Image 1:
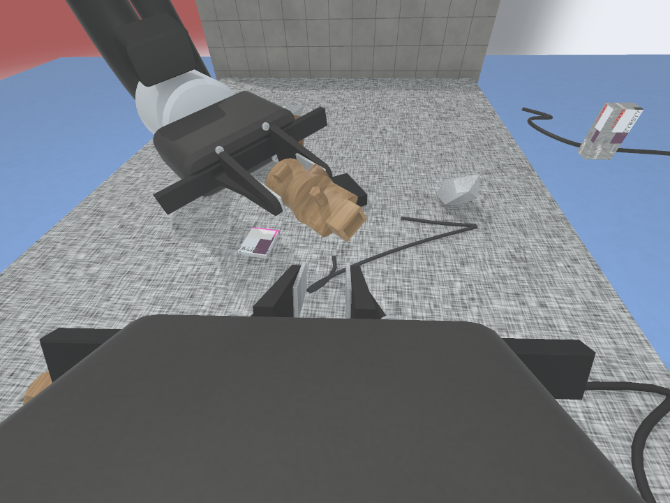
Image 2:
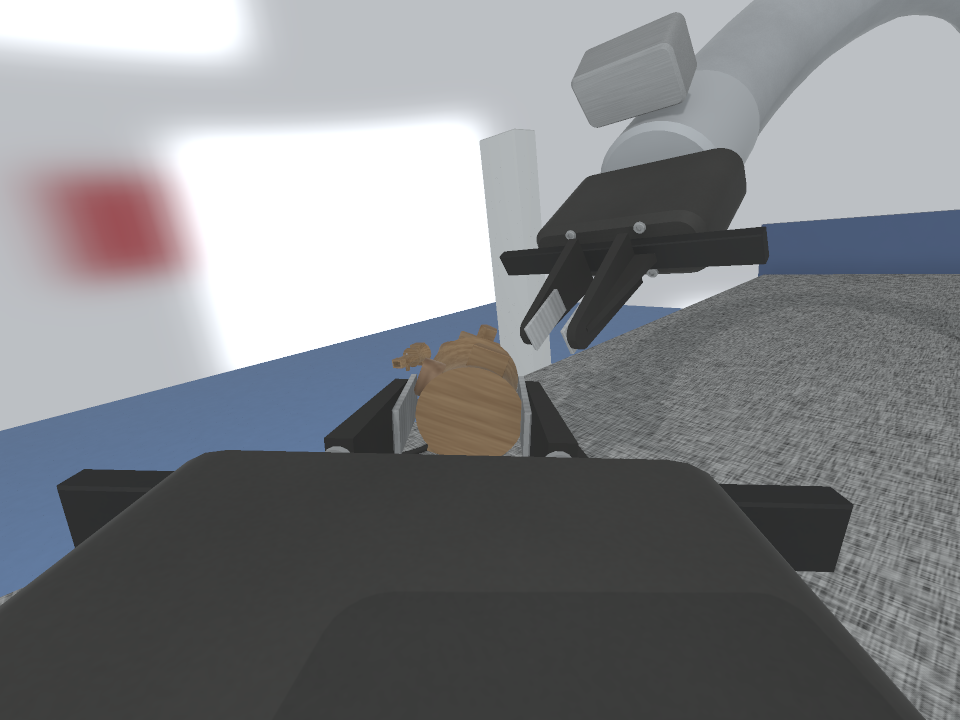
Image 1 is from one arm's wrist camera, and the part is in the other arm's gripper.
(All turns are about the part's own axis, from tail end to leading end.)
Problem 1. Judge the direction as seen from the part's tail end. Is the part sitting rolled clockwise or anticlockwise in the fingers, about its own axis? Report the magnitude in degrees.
clockwise, 19°
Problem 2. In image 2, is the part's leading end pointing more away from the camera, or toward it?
away
